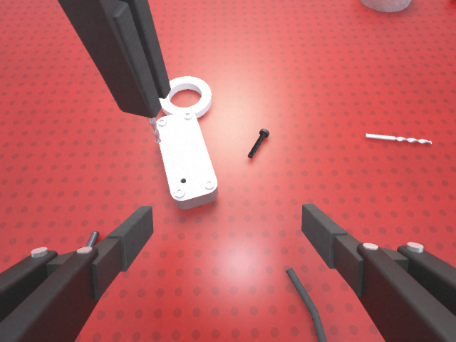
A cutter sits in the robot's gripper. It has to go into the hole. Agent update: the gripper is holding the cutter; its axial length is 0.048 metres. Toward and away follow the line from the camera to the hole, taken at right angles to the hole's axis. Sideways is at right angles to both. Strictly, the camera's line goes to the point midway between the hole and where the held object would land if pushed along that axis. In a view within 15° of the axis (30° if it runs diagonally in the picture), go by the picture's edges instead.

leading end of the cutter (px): (158, 141)
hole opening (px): (183, 180)
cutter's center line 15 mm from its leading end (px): (153, 124)
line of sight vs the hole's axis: 28 degrees
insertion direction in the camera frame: [0.01, 0.48, 0.88]
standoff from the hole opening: 41.2 mm
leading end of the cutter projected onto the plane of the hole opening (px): (173, 177)
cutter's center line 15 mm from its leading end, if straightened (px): (150, 123)

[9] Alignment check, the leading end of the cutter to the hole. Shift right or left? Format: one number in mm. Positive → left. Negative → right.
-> -5.2

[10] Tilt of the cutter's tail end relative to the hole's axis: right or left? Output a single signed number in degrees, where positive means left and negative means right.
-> -4

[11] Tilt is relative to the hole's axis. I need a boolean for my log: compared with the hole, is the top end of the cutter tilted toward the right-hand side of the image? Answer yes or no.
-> yes

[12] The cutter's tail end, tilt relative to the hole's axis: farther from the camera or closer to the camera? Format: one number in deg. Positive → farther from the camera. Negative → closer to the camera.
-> -3

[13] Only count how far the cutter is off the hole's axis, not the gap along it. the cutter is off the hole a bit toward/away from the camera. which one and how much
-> away, 4.6 mm
